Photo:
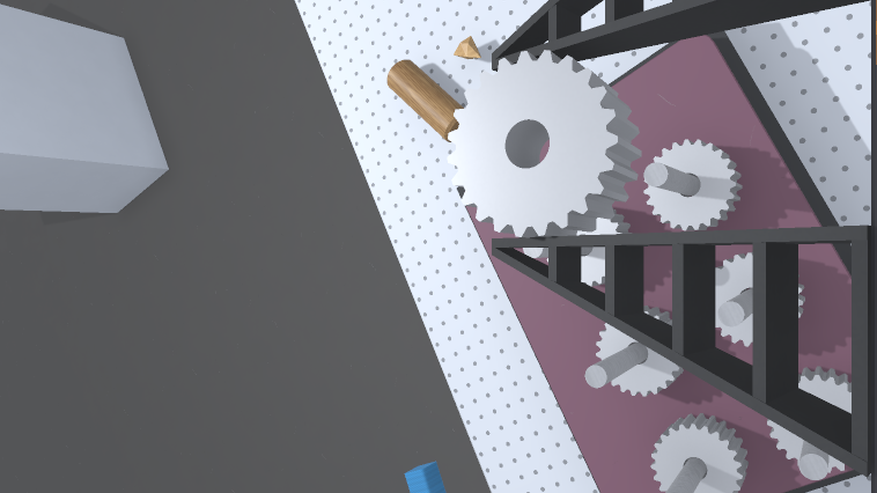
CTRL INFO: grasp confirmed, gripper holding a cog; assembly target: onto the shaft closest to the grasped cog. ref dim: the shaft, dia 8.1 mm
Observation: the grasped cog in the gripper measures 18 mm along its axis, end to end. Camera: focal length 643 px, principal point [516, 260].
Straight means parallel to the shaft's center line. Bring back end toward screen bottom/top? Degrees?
Toward screen bottom, 2°
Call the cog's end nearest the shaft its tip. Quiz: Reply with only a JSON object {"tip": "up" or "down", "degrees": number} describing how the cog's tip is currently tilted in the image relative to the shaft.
{"tip": "down", "degrees": 2}
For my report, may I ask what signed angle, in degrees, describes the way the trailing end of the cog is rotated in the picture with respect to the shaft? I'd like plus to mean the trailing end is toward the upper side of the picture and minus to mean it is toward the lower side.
+2°
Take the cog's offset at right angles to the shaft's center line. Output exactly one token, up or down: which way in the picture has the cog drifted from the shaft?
down
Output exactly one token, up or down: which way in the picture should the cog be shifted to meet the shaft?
up
